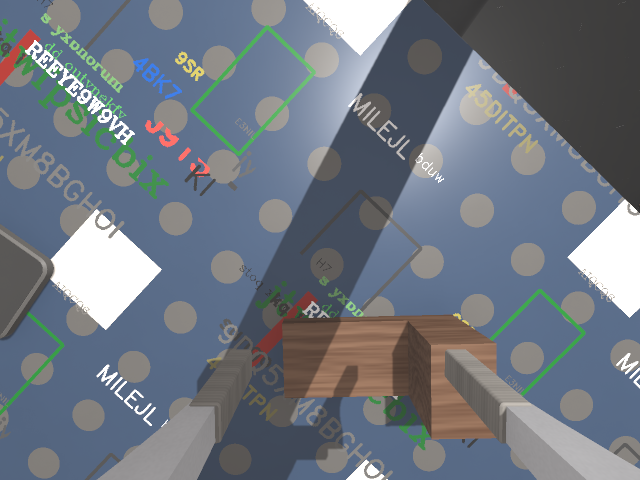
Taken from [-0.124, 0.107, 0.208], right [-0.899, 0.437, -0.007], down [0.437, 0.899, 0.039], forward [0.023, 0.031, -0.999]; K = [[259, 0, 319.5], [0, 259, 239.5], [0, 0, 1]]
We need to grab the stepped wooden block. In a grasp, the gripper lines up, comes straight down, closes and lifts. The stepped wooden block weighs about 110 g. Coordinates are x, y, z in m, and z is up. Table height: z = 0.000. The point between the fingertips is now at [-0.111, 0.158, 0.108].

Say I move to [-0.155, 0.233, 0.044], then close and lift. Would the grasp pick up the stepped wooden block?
Yes.
